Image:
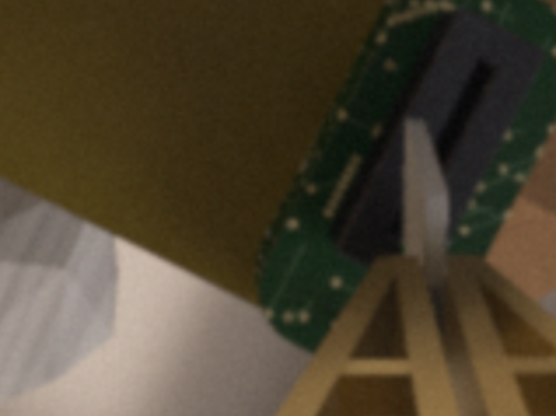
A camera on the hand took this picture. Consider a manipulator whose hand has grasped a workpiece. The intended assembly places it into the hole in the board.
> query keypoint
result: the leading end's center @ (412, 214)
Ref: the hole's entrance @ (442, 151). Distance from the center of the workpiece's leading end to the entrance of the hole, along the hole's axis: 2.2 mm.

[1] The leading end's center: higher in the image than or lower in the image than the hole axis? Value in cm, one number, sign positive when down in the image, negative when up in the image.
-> 0.76

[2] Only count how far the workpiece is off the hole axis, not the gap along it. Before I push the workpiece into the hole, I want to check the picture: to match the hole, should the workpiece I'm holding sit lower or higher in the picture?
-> higher

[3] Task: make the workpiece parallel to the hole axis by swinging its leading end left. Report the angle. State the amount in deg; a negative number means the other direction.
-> 5

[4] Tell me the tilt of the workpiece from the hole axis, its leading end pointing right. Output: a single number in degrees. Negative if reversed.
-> 5

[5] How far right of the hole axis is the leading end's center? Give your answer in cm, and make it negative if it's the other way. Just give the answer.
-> -0.41

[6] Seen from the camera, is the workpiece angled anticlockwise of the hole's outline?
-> Yes

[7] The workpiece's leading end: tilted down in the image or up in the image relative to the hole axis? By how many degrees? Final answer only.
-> Up, 10°
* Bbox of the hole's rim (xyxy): [388, 59, 496, 242]
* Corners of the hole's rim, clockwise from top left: (478, 59), (496, 68), (405, 242), (388, 233)
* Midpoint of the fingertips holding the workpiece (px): (428, 297)
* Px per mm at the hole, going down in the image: 8.1
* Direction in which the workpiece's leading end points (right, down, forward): [0.00, -0.26, 0.97]
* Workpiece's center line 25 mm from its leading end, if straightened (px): (451, 247)
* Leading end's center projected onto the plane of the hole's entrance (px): (409, 212)
